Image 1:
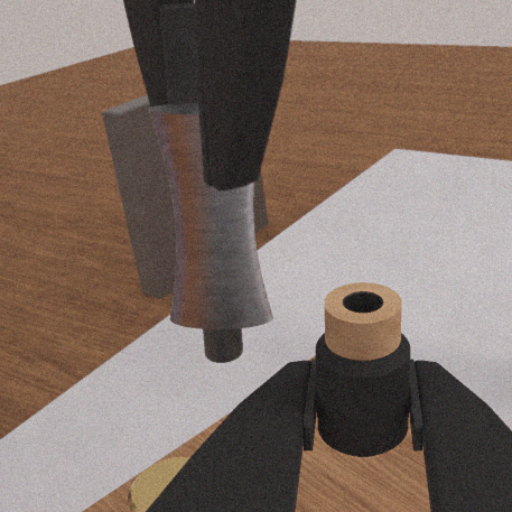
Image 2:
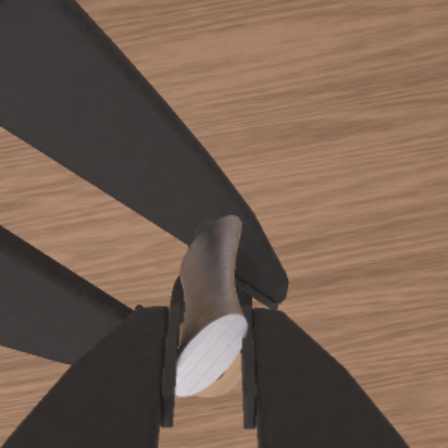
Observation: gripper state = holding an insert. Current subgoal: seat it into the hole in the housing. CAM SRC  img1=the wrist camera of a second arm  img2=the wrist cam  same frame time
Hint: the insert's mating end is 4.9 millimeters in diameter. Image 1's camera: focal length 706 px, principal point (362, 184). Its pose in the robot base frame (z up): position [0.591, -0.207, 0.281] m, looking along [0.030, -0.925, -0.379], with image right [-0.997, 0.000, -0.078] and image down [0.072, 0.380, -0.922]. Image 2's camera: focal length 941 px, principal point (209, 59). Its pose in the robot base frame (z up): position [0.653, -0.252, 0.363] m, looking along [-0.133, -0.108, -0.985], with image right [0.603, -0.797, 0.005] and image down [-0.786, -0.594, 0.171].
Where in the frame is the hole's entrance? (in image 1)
(362, 301)
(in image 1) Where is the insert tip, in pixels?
(224, 352)
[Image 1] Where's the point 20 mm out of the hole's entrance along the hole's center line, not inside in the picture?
(362, 174)
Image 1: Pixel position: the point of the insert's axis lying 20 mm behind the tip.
(213, 209)
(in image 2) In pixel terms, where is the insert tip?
(210, 234)
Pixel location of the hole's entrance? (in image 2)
(207, 365)
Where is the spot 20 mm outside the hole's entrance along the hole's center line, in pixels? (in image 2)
(201, 446)
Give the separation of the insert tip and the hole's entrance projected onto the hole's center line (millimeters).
0.2 mm
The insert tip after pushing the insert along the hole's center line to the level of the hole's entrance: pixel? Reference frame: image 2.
(210, 233)
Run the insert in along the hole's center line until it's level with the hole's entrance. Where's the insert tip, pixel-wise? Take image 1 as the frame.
(224, 354)
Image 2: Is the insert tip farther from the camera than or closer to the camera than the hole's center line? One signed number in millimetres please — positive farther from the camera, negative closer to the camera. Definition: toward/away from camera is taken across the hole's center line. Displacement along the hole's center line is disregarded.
-22.1
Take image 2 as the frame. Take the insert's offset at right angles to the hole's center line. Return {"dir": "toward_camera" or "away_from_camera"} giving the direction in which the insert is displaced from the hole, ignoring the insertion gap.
{"dir": "toward_camera"}
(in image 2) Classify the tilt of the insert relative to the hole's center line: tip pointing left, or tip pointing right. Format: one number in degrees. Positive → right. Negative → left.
-2
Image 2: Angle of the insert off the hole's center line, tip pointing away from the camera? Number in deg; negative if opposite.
-1
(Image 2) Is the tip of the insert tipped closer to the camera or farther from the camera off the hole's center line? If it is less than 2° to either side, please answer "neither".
neither
